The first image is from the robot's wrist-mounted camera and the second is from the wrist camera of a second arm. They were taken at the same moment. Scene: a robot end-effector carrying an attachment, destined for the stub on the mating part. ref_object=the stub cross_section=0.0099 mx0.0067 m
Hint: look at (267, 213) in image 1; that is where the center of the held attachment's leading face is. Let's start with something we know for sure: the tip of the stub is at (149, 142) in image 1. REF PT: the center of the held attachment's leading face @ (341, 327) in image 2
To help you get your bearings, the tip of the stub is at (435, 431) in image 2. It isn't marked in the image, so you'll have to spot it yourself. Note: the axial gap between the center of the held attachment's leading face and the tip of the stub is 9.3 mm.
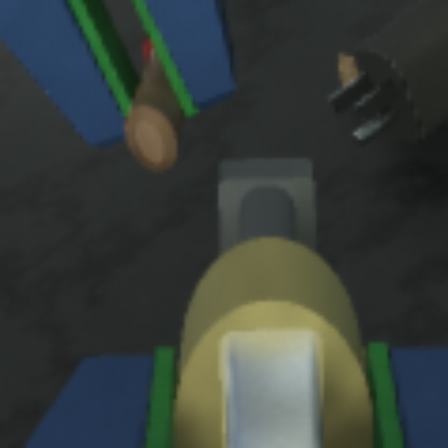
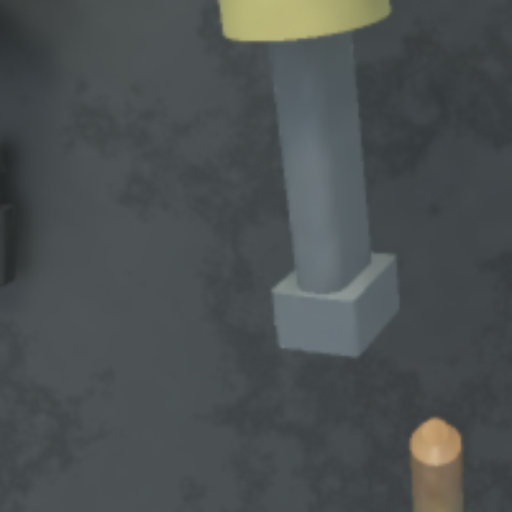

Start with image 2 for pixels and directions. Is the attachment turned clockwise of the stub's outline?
Yes.

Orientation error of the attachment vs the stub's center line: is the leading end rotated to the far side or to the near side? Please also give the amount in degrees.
0°

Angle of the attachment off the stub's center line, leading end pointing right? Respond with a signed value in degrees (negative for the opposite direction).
1

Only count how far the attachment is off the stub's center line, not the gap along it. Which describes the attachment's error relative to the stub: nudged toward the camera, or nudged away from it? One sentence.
It's nudged away from the camera.

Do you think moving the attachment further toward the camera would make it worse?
No
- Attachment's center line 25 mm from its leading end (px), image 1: (269, 289)
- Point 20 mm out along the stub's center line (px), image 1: (134, 192)
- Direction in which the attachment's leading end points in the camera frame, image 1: [0.00, -0.18, 0.98]
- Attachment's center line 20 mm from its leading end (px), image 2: (327, 192)
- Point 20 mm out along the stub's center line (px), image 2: (430, 292)
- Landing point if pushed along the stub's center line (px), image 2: (345, 386)
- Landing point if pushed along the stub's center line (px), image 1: (268, 189)
